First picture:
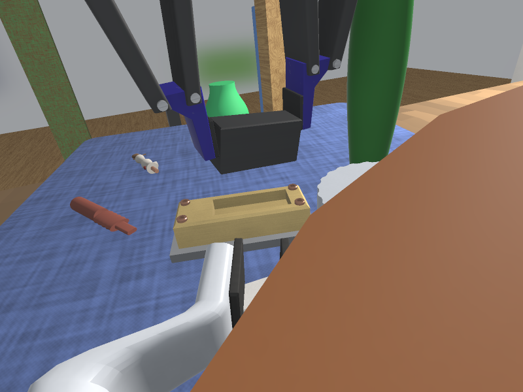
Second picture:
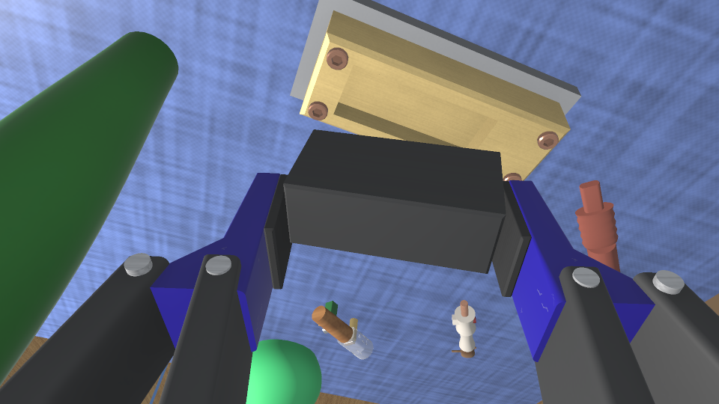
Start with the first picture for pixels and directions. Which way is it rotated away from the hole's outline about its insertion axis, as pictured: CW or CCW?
CCW

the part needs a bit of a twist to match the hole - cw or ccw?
cw

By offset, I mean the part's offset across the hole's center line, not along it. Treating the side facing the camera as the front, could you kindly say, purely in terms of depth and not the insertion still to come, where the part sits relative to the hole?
In front of it

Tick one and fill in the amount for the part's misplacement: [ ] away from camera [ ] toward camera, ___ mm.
Toward camera, 0.8 mm

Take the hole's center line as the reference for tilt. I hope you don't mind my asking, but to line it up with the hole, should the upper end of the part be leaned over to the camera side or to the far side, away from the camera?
Far side

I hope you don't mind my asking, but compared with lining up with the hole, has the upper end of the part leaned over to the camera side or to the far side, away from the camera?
Camera side

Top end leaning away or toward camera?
toward

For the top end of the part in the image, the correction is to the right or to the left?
left

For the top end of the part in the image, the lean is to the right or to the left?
right

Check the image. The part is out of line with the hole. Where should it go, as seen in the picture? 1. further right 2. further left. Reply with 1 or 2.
2

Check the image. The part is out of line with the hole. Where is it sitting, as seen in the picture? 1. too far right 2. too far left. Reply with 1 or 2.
1
